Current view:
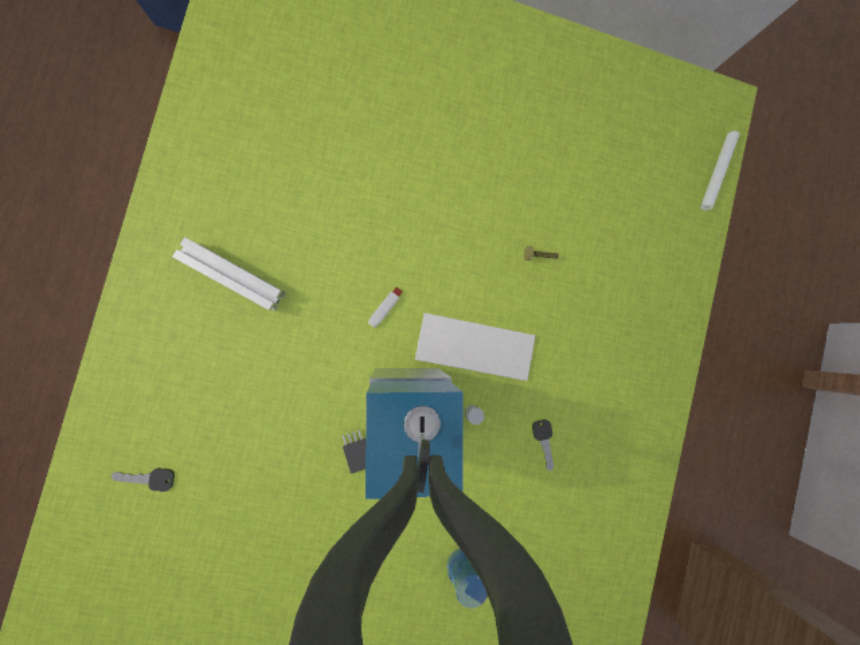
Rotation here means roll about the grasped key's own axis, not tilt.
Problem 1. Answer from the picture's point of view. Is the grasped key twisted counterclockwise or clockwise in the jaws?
Clockwise
